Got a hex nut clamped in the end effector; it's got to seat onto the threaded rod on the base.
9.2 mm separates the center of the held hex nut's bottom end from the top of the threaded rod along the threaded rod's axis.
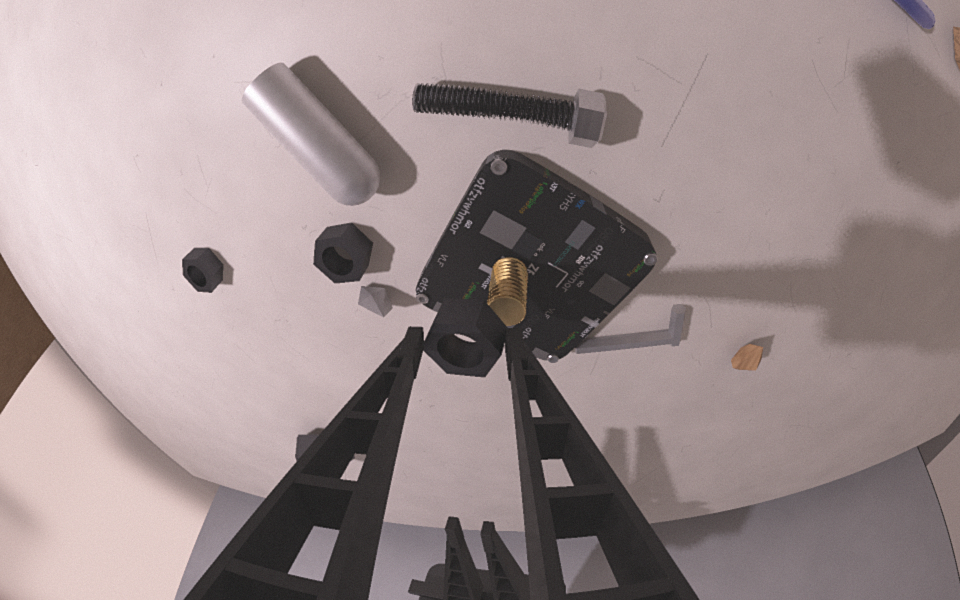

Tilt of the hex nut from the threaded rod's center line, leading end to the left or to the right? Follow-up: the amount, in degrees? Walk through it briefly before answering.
Leading end at [469, 325]
10 mm back along its center line: [462, 344]
If it were straight, that would be at [465, 345]
The difference has a component of 3.2 px to the left
At about 2.83 px/mm, that's 3.2 / 2.83 = 1.1 mm
Its tail end leans asin(1.1 / 10) = 6° that way, so its leading end points to the right
=> 6° right

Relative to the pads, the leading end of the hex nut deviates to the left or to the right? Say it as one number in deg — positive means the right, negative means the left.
13

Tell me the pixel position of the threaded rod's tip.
[505, 312]

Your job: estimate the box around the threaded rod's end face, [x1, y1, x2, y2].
[487, 297, 524, 325]

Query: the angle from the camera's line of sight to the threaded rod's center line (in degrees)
41

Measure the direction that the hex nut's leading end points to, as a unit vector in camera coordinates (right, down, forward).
[0.23, -0.62, 0.75]

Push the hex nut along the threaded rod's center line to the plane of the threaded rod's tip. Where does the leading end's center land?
[472, 309]

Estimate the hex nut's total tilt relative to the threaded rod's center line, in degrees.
6
